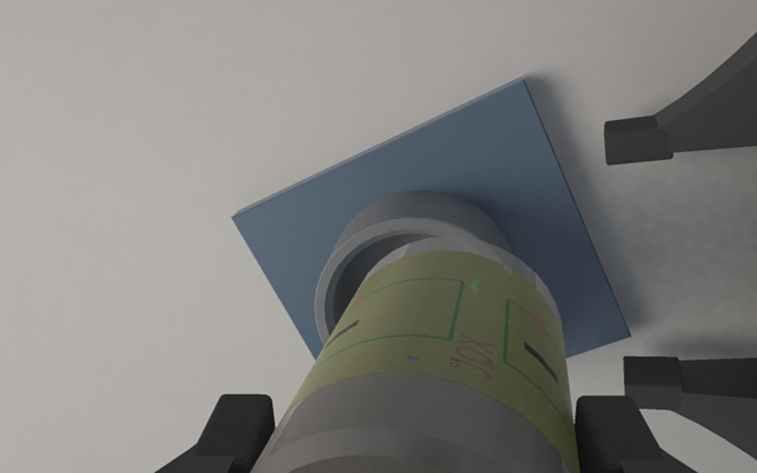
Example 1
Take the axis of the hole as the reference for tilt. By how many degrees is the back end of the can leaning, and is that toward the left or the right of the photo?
6°, toward the left.

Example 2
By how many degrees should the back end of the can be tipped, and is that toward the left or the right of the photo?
6°, toward the right.

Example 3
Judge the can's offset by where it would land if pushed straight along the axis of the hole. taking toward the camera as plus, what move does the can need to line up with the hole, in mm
-14.2 mm

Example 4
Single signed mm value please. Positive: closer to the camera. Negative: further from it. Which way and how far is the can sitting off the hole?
14.2

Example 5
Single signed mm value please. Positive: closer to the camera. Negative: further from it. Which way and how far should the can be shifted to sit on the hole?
-14.2

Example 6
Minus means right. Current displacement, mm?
-9.1 mm

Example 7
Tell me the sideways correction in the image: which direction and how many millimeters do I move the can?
Left, 9.1 mm

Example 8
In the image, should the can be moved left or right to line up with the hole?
Left
